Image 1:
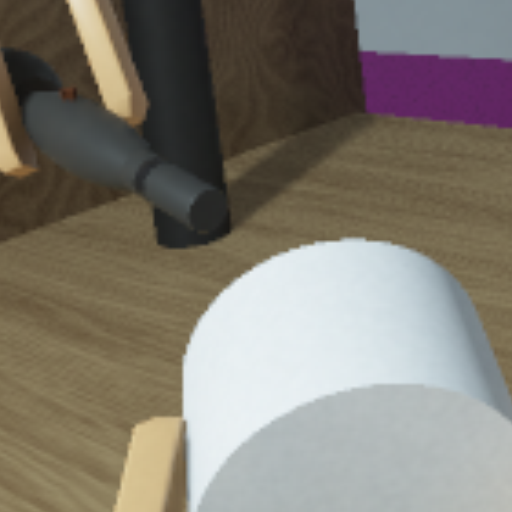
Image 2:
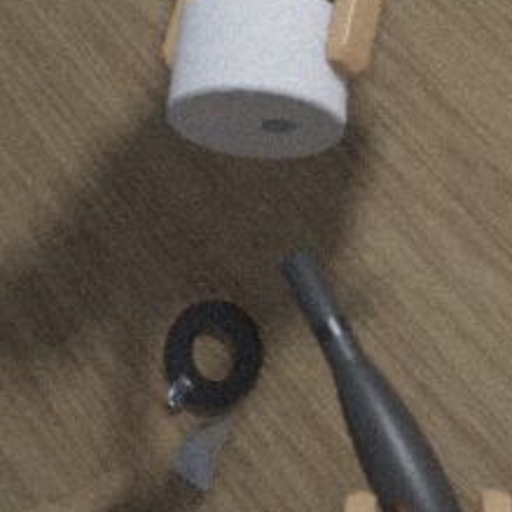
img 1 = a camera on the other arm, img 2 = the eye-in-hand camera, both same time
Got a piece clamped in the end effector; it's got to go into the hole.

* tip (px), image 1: [208, 211]
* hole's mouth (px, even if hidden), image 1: [297, 378]
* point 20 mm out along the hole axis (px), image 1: [272, 238]
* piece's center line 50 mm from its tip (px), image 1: [24, 102]
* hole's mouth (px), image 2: [280, 126]
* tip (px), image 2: [295, 258]
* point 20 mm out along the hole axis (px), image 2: [269, 259]
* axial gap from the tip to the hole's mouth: 21.2 mm
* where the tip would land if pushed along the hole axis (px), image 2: [305, 111]
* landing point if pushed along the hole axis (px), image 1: [222, 358]

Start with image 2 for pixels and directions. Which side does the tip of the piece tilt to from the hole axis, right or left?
left

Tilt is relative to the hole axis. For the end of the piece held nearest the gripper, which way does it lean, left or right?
right

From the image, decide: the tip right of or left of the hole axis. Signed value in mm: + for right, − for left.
+3.4

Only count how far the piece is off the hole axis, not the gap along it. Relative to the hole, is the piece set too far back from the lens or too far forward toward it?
Too far forward toward the lens, 6.0 mm.
